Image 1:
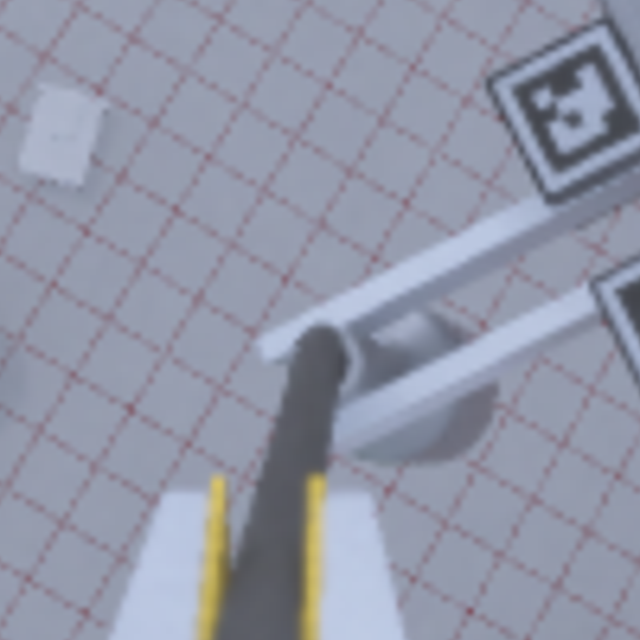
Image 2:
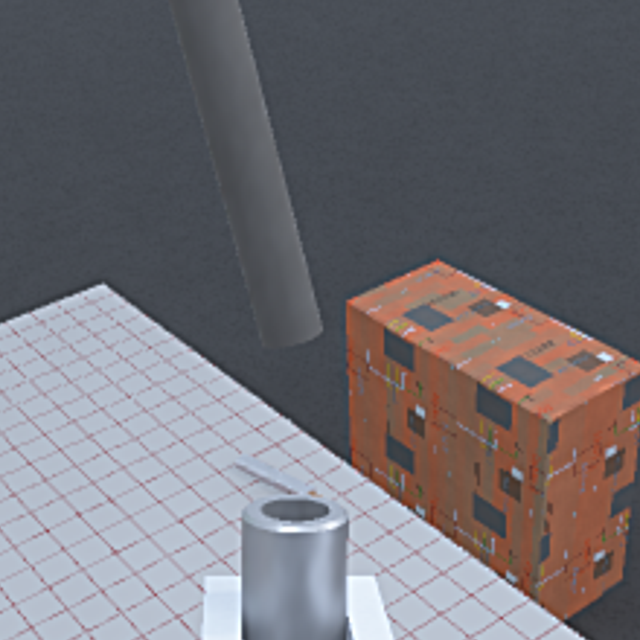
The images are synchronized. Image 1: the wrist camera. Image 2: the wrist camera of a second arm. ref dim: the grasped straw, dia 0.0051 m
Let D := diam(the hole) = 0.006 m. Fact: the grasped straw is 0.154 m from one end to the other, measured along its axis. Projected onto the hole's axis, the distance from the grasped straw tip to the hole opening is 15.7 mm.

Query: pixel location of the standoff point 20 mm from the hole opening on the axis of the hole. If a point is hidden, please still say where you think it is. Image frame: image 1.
(287, 351)

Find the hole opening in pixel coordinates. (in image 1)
(325, 362)

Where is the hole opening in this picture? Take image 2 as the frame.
(295, 509)

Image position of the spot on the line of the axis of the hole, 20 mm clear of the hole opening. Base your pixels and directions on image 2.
(297, 278)

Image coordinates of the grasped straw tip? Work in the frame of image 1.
(321, 346)

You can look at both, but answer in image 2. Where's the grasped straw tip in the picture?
(292, 336)

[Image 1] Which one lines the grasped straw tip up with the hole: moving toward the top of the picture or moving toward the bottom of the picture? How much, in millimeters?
down, 0.8 mm

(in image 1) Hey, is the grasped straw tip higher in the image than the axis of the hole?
yes

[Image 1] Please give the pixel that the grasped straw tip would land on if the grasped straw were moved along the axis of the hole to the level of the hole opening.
(349, 355)

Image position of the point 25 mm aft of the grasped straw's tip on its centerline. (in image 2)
(210, 28)

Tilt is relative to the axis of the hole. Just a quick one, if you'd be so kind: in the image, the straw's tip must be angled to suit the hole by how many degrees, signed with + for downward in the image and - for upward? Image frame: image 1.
+12°

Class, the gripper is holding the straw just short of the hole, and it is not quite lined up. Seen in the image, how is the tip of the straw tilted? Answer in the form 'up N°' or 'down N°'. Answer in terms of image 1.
up 12°

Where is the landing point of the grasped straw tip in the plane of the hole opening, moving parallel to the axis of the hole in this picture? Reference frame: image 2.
(290, 521)

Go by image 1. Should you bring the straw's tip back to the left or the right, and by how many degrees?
The right, 10°

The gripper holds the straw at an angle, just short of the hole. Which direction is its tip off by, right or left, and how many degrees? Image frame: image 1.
Left, 10 degrees

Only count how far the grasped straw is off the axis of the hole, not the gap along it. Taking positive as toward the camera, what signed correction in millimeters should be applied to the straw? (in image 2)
-3.0 mm

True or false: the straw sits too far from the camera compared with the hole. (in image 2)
False
